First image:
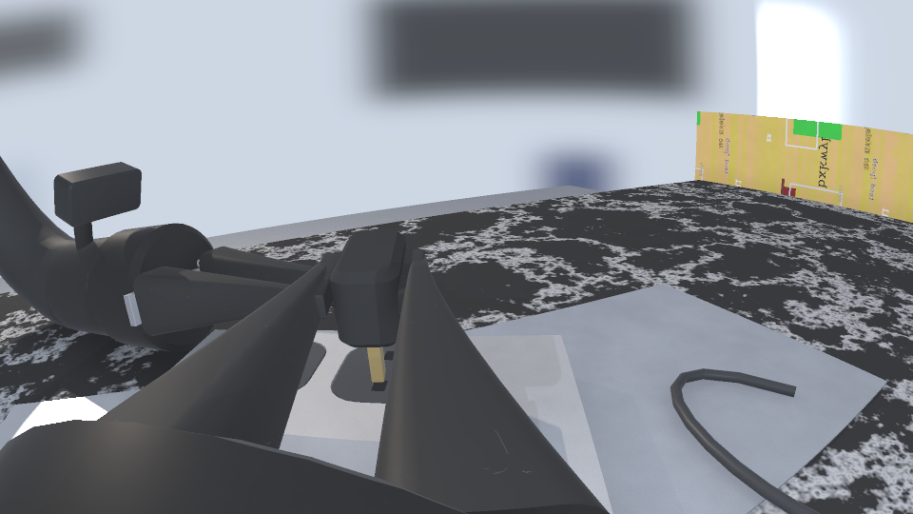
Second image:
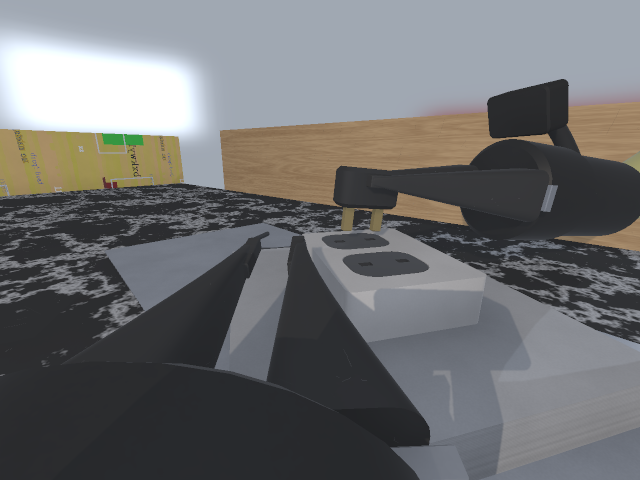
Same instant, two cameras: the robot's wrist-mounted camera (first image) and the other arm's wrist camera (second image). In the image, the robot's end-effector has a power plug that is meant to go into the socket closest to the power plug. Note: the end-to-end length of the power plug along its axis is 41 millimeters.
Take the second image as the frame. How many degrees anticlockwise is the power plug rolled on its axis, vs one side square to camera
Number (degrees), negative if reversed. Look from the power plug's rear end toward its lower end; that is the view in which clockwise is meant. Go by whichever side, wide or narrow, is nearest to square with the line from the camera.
+30
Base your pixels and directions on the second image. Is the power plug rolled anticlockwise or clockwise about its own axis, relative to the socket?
anticlockwise
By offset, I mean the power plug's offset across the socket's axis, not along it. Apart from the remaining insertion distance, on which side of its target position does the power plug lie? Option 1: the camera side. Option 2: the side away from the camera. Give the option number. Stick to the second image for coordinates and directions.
2
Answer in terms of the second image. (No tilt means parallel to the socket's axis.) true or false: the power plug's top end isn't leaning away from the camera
false
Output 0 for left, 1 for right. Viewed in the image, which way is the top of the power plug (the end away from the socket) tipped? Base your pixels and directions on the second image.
1
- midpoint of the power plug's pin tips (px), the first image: x=382, y=359
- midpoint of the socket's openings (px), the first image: x=385, y=369
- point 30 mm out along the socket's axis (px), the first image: x=378, y=292
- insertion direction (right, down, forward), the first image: [0.03, 0.96, 0.28]
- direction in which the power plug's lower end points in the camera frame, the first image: [0.04, 0.93, 0.38]
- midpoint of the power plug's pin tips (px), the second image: x=360, y=230
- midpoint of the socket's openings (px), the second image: x=355, y=240
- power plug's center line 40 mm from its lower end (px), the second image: x=369, y=170
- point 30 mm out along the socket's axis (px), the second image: x=356, y=196
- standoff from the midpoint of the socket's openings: 0.0066 m
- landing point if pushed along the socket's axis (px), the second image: x=360, y=239
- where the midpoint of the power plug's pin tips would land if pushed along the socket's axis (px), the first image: x=383, y=375
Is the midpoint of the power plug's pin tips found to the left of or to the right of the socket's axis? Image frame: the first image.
left
